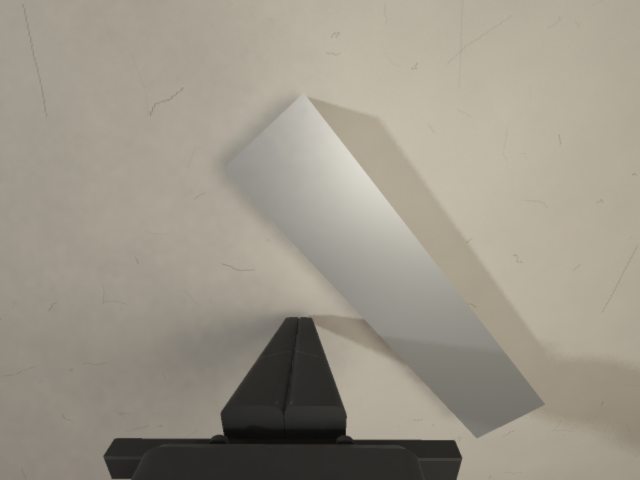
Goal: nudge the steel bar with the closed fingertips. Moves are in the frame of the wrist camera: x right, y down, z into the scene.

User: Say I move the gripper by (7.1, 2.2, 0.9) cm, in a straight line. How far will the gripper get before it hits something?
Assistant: About 3.8 cm

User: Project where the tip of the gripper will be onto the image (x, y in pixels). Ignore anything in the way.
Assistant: (438, 359)

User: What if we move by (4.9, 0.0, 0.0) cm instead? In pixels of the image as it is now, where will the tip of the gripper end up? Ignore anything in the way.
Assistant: (399, 320)

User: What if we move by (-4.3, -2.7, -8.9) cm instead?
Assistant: (48, 303)
